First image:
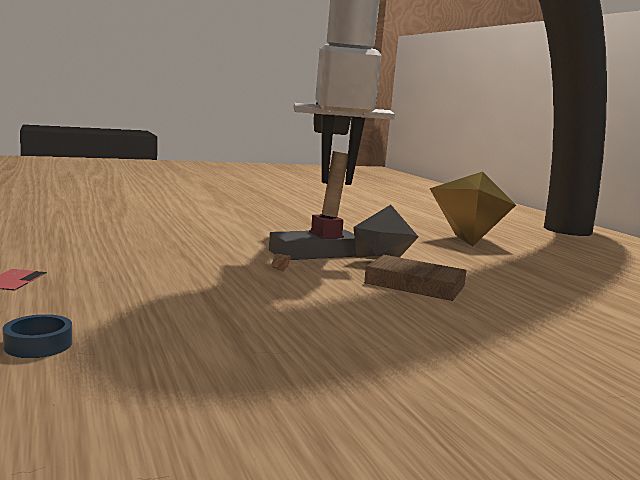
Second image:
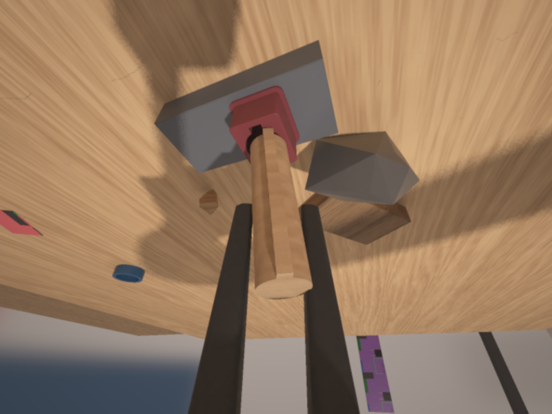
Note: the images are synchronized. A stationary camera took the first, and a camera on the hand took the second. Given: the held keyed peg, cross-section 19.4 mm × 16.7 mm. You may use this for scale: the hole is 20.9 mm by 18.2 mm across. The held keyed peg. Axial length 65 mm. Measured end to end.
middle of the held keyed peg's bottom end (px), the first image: (329, 215)
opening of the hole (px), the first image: (327, 216)
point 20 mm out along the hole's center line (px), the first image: (329, 197)
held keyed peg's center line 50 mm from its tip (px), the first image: (338, 167)
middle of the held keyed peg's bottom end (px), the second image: (268, 149)
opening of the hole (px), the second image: (265, 146)
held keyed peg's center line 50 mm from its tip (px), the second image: (278, 243)
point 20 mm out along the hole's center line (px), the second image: (263, 178)
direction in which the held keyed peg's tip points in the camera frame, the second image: [-0.09, -0.77, 0.63]
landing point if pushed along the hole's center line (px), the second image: (268, 146)
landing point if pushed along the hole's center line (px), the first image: (329, 217)

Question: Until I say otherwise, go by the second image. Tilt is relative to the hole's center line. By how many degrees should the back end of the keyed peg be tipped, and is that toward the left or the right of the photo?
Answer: 6°, toward the left.

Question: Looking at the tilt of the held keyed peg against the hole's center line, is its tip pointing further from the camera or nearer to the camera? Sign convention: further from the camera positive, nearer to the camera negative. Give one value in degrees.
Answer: 3

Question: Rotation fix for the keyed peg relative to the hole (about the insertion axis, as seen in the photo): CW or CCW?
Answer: CCW
